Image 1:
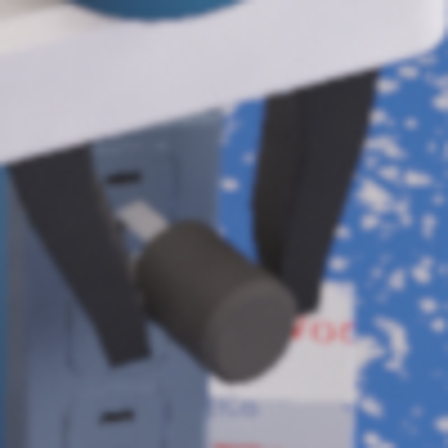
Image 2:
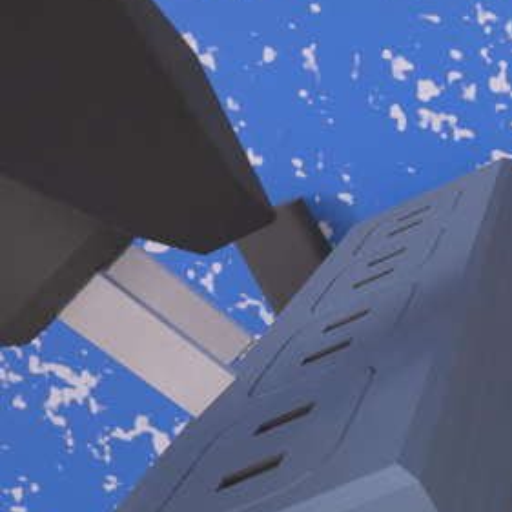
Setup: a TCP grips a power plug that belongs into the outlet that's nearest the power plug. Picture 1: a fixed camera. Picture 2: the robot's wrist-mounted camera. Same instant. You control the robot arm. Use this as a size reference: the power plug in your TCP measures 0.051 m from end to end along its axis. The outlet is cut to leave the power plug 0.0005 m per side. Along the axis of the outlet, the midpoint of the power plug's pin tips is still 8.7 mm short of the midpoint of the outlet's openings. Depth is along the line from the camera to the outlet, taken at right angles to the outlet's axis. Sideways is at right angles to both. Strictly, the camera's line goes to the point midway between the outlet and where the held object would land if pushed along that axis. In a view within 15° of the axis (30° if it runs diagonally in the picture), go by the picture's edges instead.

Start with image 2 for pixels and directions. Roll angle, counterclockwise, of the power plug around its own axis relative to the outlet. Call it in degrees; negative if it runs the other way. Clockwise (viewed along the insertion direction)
11

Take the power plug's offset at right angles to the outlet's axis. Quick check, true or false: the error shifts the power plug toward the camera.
False

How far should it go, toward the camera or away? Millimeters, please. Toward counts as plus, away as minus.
+1.8 mm

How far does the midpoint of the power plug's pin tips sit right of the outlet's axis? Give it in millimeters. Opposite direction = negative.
0.7

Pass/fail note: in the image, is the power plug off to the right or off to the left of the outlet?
Off to the right
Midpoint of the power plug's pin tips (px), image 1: (132, 231)
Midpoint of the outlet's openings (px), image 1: (123, 202)
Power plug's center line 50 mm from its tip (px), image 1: (252, 335)
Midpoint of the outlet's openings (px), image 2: (268, 443)
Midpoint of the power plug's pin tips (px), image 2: (230, 376)
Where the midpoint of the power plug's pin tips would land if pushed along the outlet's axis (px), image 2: (271, 436)
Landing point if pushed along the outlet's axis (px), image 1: (124, 208)
